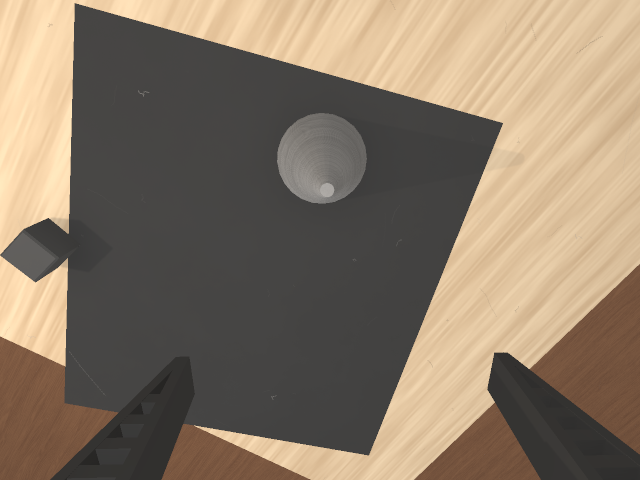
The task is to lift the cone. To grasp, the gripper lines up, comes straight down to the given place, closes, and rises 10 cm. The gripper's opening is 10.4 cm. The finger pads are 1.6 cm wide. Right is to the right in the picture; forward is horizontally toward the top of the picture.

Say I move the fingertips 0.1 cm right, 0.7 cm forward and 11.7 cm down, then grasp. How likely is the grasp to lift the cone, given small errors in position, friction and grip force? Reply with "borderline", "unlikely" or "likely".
unlikely

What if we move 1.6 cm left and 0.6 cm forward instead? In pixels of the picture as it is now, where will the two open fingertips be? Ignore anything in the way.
(141, 361) and (446, 357)

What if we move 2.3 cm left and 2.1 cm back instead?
(136, 423) and (421, 418)

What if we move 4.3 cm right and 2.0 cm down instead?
(316, 339) and (574, 336)

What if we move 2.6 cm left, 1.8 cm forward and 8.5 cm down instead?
(187, 240) and (380, 238)
